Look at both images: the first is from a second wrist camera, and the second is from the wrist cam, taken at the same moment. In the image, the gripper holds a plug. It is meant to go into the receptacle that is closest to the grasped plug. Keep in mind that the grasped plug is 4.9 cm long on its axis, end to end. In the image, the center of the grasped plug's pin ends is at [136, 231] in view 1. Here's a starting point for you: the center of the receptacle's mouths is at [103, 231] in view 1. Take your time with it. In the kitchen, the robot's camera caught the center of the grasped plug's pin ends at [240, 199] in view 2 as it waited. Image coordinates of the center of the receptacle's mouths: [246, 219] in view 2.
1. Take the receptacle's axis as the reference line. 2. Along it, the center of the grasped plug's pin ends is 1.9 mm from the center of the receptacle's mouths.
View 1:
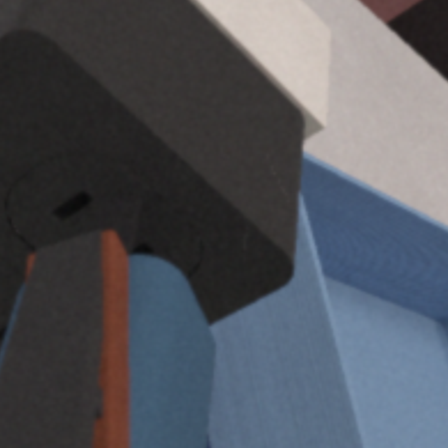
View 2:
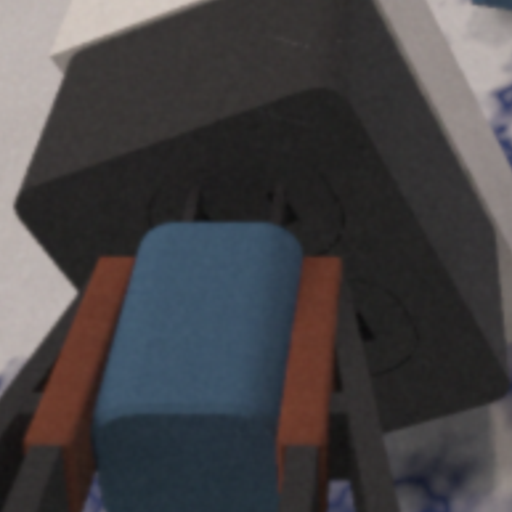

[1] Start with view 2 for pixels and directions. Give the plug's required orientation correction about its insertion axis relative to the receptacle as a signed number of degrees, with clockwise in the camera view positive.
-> -23°

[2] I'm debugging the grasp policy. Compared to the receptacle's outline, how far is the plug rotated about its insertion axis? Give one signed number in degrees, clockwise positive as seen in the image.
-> 23°

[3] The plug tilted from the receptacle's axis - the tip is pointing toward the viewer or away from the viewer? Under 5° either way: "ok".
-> ok

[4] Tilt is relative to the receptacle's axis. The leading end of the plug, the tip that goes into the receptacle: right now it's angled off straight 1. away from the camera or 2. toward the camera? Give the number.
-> 1

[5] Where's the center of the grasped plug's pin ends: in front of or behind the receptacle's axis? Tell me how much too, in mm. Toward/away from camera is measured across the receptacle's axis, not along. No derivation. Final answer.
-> 5.7 mm in front

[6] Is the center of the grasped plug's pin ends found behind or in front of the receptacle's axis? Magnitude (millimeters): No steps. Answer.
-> 5.7 mm in front

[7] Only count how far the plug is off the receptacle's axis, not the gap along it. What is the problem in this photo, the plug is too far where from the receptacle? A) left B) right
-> A

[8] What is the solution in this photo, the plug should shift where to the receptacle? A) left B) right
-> B

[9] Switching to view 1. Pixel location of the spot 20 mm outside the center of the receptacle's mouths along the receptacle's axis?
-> [74, 331]

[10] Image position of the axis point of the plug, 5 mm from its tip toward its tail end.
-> [131, 255]

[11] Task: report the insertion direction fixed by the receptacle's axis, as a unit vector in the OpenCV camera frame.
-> [0.18, -0.62, 0.77]

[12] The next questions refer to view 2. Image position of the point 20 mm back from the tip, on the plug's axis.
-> [222, 295]

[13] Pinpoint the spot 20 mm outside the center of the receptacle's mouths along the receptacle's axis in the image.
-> [231, 318]

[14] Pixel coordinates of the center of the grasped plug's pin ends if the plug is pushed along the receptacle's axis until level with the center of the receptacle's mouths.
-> [241, 191]

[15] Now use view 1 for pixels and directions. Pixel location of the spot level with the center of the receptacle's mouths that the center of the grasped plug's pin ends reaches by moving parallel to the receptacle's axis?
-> [138, 223]
